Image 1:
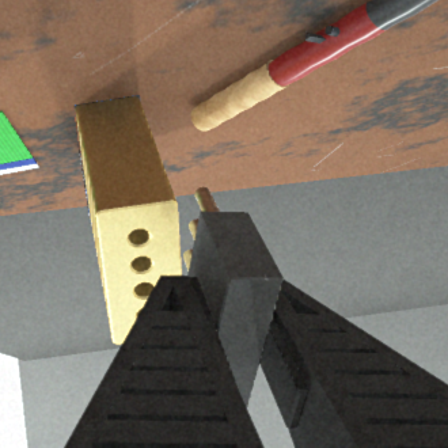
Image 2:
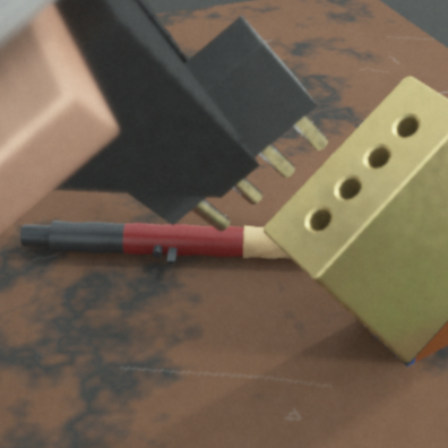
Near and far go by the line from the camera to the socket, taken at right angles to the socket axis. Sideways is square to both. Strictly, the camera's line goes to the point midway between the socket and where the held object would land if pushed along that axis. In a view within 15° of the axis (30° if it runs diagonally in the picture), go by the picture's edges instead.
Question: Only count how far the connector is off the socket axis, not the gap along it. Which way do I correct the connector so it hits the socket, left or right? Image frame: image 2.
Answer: right
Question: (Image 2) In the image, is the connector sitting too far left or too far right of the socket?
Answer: Left
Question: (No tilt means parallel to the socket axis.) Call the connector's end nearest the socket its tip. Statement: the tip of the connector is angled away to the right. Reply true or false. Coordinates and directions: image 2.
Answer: true
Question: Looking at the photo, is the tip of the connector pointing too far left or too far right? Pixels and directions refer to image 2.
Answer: It's pointing too far right.
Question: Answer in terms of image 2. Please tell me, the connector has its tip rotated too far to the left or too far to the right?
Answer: Too far to the right.
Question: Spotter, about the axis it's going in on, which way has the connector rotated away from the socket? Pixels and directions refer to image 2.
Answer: Clockwise
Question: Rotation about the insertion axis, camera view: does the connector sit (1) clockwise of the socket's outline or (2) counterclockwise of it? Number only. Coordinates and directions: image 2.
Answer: 1
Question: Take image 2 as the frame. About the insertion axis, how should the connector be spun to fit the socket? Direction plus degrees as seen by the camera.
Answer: CCW 12°
